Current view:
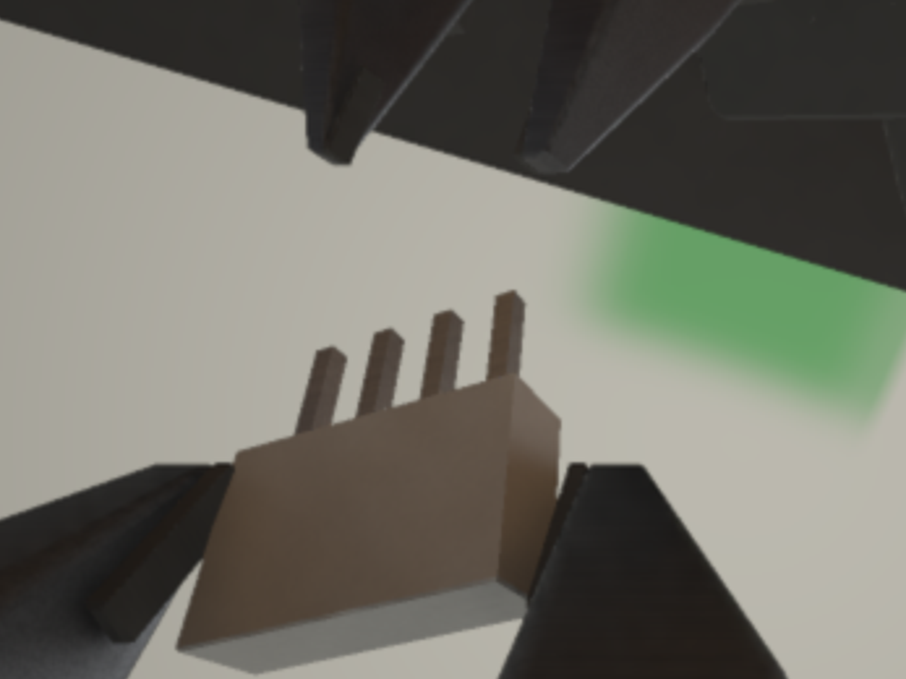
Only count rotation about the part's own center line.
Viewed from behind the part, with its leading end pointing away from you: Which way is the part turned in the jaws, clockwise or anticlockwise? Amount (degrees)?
17° anticlockwise
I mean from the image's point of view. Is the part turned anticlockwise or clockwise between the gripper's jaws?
Anticlockwise
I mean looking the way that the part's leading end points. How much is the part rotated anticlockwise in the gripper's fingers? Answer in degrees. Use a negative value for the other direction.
17
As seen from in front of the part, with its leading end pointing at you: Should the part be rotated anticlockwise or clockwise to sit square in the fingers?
Anticlockwise
